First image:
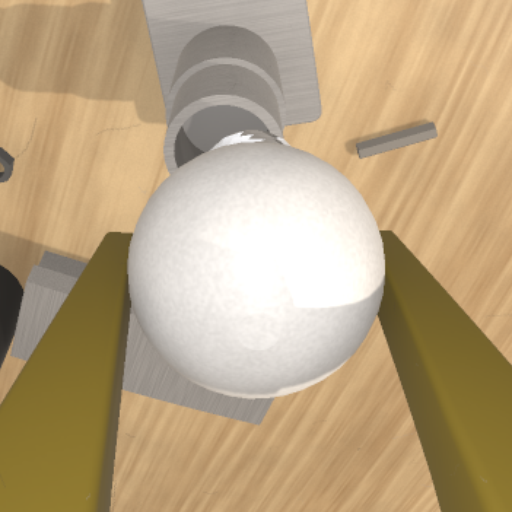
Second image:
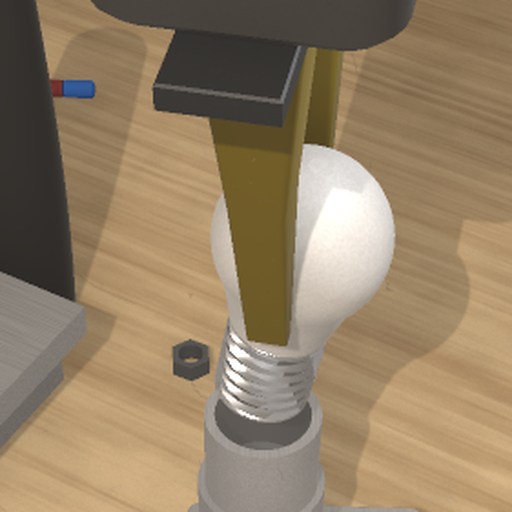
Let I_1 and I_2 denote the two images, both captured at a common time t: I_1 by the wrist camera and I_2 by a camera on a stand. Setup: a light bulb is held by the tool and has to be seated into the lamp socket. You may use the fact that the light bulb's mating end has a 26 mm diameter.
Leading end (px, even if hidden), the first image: (252, 179)
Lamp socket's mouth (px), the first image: (224, 152)
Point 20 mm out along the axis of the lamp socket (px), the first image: (222, 186)
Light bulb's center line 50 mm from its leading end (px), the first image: (255, 261)
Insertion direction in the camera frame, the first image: [0.06, -0.42, 0.91]
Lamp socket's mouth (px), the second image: (263, 413)
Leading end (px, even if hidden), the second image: (261, 388)
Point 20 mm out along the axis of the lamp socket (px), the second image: (264, 362)
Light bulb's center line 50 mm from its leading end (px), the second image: (299, 249)
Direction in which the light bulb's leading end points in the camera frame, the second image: [-0.17, 0.66, 0.73]
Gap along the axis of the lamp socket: 17 mm
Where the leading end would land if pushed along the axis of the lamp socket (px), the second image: (260, 433)
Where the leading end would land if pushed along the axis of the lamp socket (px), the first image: (250, 150)
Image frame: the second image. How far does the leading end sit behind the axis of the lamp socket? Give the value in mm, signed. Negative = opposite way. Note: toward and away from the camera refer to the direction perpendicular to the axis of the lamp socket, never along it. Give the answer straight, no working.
-7
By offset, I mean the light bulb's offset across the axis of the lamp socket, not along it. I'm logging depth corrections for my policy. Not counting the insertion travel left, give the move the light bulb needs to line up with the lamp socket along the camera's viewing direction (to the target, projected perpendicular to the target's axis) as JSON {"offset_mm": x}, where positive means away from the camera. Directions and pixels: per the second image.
{"offset_mm": 7}
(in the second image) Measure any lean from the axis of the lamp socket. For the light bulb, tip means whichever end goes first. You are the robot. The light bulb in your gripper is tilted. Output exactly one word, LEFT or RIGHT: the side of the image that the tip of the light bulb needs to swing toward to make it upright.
RIGHT
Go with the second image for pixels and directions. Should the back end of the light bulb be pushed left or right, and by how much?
Left, 9.5°
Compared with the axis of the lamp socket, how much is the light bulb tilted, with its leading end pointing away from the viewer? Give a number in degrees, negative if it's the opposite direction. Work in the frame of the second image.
1.3
